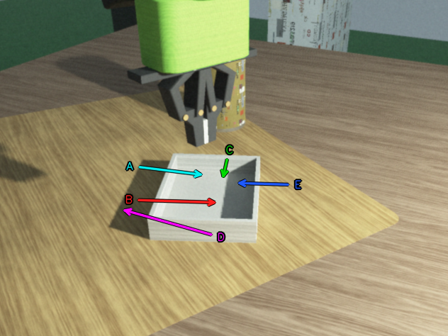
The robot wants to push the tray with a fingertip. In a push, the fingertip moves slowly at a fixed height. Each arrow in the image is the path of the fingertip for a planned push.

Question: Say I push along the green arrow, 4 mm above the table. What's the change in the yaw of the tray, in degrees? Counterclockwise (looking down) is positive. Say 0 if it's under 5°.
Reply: 0
